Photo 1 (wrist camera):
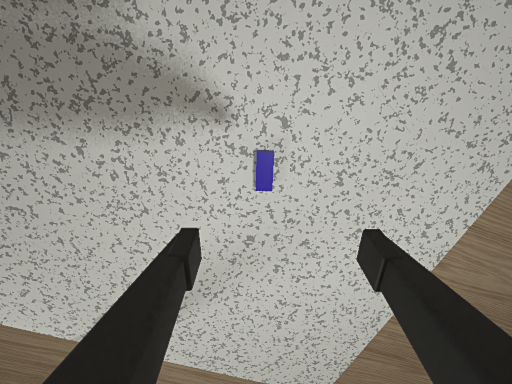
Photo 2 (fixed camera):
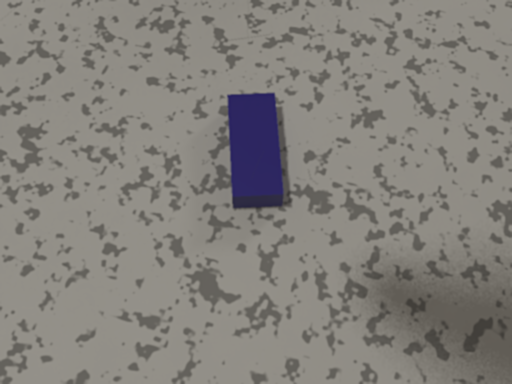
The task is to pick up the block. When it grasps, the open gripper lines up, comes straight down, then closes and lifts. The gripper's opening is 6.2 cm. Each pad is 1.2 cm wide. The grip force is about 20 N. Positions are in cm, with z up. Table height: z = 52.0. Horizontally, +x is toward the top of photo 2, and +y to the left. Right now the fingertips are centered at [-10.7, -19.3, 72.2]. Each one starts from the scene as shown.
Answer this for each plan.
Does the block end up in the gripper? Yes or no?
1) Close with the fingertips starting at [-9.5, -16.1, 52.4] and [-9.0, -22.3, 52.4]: Yes
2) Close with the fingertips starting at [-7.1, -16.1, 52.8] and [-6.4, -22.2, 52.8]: Yes
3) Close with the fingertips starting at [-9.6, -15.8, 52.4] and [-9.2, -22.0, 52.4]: Yes
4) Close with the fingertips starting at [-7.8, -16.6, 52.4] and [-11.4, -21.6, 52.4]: No
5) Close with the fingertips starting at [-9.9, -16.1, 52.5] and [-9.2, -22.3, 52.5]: Yes
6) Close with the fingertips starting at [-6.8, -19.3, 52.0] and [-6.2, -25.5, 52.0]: No
